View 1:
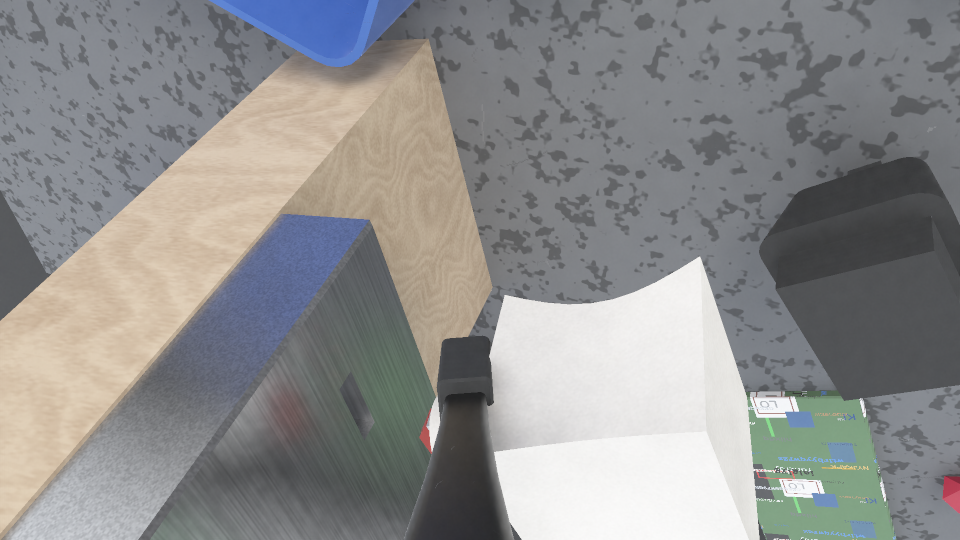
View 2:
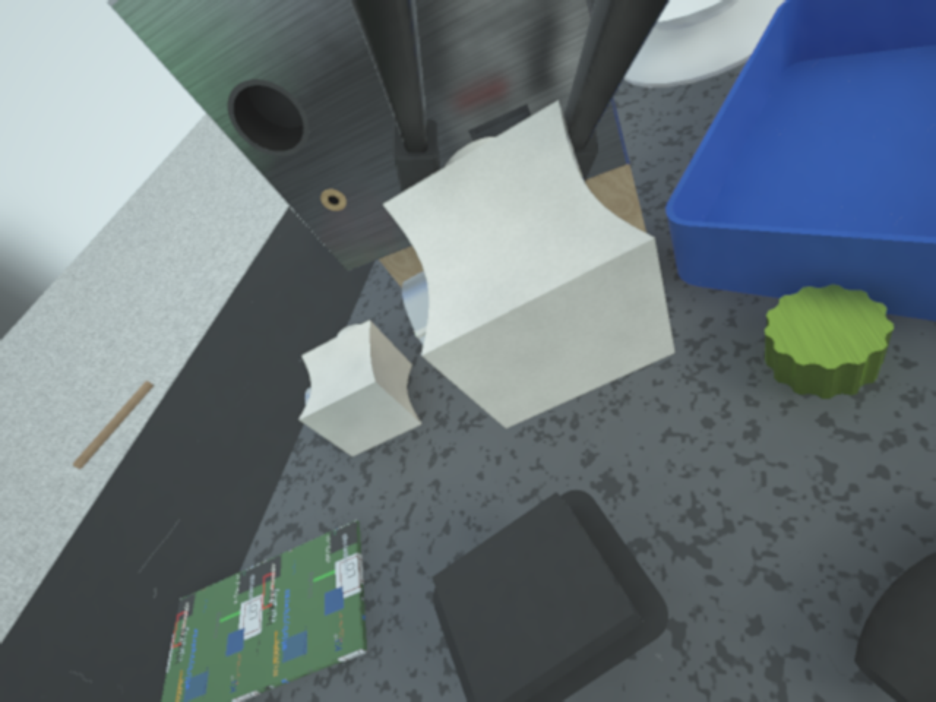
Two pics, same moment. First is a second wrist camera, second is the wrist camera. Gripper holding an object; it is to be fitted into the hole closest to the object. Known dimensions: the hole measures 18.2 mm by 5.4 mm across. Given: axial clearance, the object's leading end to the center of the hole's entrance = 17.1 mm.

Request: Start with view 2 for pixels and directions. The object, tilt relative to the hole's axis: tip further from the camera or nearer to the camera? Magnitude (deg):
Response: 4° nearer
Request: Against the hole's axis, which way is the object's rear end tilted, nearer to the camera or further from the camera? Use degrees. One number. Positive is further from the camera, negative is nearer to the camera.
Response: 4
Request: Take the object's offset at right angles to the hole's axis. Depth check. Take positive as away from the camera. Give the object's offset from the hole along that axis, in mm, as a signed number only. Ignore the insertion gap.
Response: +0.7
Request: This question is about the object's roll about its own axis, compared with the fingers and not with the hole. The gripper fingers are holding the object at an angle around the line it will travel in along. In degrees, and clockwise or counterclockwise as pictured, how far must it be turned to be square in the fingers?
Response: 25 degrees, clockwise
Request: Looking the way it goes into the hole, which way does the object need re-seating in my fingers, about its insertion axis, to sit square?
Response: Clockwise
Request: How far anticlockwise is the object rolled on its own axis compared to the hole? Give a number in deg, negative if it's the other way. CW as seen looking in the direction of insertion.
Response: 0
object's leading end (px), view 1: (428, 444)
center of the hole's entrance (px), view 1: (357, 406)
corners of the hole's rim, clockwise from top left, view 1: (350, 370), (374, 422), (364, 440), (339, 389)
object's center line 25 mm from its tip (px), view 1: (533, 433)
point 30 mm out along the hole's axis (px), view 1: (479, 429)
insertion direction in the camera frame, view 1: [-0.91, -0.08, 0.40]
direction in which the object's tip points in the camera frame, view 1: [-0.89, 0.19, 0.41]
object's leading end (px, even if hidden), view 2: (476, 161)
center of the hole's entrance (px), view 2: (500, 125)
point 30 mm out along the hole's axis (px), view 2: (503, 187)
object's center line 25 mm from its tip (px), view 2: (504, 222)
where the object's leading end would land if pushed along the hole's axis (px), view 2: (476, 129)
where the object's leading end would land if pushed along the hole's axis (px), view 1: (362, 431)
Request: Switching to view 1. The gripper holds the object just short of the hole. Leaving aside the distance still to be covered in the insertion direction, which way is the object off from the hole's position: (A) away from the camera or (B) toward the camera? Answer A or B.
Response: A
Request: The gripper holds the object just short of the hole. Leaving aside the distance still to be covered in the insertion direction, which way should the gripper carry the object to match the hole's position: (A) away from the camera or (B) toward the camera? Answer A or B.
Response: B
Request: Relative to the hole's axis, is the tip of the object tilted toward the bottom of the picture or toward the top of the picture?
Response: down
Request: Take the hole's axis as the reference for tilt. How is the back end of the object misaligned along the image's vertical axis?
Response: Tilted up
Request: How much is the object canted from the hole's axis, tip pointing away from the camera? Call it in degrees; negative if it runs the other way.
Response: 6
